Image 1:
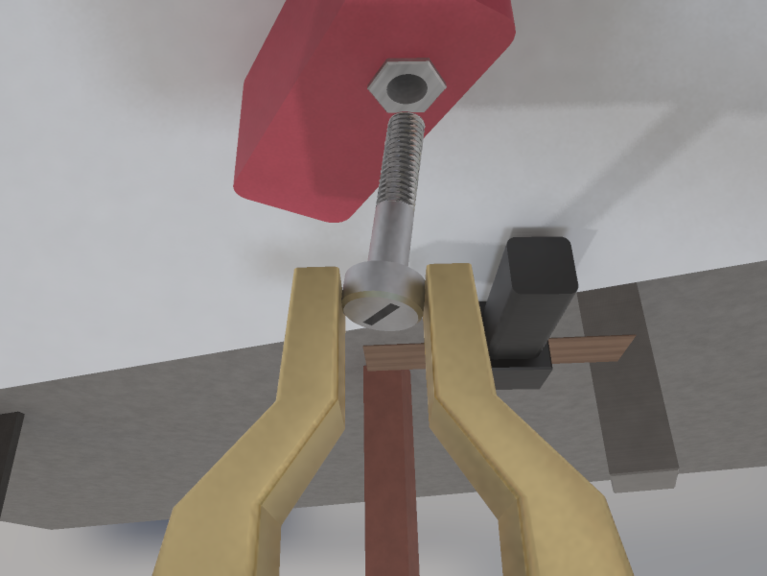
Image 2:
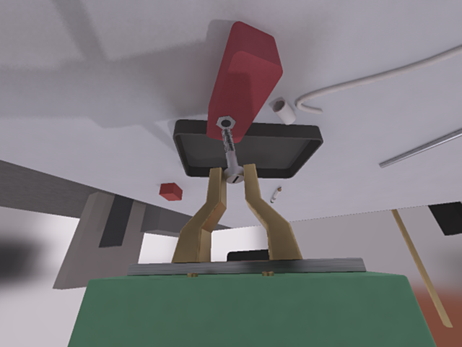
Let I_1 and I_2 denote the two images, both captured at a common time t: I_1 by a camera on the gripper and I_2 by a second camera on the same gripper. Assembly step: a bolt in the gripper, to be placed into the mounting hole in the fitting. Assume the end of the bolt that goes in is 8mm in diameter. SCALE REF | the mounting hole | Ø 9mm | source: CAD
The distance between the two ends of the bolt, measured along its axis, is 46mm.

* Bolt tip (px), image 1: (406, 123)
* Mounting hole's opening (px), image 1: (407, 89)
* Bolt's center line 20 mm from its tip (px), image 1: (396, 199)
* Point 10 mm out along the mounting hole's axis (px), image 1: (408, 124)
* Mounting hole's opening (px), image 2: (226, 123)
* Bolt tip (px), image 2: (226, 131)
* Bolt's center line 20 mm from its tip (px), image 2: (230, 150)
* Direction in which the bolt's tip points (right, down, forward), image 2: [-0.17, -0.87, 0.47]
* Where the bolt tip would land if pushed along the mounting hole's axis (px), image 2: (226, 123)
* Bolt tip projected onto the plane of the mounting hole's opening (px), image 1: (405, 91)
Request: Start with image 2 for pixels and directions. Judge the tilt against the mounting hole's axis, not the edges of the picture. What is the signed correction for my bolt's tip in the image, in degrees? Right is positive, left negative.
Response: 8°
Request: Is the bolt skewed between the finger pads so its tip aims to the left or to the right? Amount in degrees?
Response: 8 degrees left
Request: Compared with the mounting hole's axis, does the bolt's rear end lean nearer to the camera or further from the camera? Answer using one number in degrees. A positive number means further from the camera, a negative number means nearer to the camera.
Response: -1
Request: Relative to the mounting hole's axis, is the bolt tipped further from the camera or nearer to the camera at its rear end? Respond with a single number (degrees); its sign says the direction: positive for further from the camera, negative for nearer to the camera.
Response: -1
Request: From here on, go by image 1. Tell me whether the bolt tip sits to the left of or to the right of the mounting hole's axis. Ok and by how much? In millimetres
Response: 0 mm
